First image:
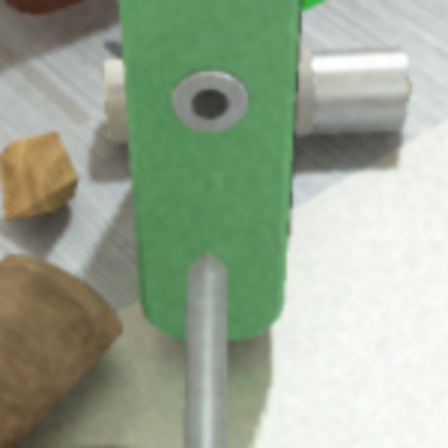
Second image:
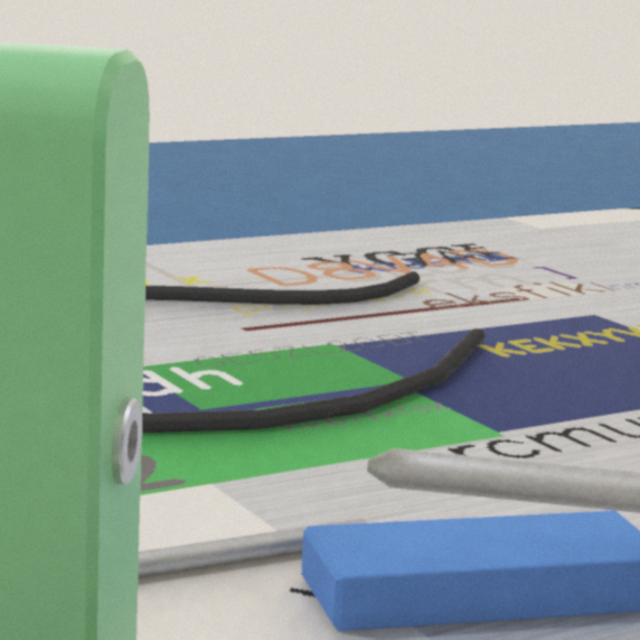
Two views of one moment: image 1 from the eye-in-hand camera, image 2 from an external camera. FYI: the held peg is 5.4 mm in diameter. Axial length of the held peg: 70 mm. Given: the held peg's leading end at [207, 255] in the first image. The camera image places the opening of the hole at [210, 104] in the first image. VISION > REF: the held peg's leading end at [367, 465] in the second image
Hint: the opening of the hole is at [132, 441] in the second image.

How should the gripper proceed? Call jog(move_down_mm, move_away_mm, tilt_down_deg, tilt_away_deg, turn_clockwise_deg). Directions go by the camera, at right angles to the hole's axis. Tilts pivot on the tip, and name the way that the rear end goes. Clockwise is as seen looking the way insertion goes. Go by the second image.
jog(-0.1, 0.0, 0, 0, 0)
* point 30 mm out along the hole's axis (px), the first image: [208, 239]
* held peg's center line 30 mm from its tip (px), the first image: [205, 427]
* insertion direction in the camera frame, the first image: [0.04, -0.75, 0.66]
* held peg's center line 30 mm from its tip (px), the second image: [592, 488]
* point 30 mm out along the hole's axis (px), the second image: [345, 462]
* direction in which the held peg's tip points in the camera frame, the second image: [-0.98, -0.08, 0.17]
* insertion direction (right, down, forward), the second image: [-0.98, -0.08, 0.17]
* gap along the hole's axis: 33.1 mm
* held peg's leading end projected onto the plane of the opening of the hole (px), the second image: [132, 442]
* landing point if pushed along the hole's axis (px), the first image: [209, 104]
